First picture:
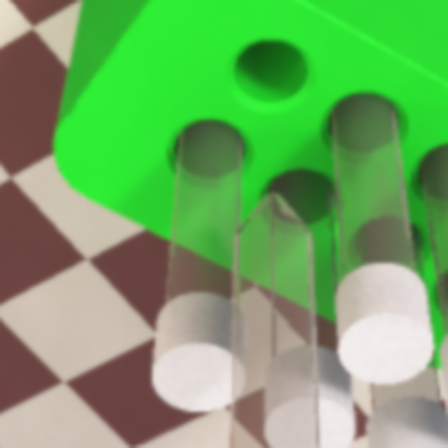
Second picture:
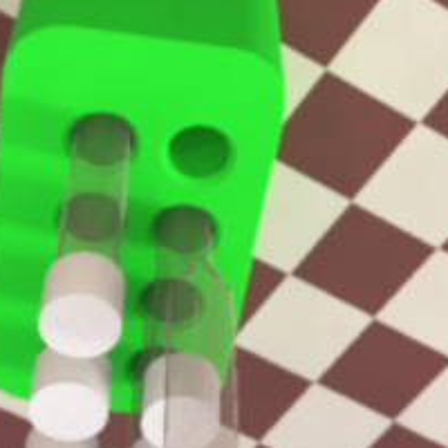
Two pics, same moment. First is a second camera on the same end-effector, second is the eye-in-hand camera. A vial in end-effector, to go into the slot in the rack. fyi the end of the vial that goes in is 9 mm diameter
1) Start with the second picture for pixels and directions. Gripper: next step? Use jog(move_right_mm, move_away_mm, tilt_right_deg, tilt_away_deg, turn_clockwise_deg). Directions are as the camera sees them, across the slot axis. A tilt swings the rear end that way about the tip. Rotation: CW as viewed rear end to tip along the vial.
jog(-0.3, 0.0, 0, 0, 0)

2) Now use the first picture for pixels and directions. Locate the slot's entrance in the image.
[270, 76]

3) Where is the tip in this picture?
[272, 200]

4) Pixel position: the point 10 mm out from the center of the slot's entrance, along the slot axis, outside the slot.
[271, 117]

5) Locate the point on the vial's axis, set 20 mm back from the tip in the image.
[273, 311]

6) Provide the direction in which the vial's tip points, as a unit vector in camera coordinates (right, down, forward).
[0.00, -0.54, 0.84]

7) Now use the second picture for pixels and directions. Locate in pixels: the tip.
[200, 263]

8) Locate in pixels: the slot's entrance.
[198, 156]

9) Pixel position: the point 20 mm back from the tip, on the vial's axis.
[200, 357]

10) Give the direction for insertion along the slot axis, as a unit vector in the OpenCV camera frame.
[0.00, -0.55, 0.84]

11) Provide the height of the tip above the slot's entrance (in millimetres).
28.0

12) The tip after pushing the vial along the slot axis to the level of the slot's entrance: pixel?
[200, 156]

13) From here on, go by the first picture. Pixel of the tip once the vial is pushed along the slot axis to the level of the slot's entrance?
[271, 74]

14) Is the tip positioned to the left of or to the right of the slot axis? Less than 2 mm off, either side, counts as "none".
none

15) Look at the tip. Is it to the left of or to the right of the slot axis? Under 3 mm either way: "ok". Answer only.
ok

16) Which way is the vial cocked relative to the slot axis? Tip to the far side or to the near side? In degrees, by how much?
0 degrees
